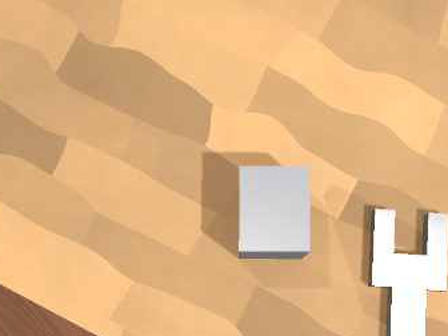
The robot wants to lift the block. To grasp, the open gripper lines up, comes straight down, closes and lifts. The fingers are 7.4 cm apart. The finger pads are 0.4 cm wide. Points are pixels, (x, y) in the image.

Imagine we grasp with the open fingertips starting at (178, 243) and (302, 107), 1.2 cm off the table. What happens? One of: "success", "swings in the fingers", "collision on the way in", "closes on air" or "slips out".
slips out
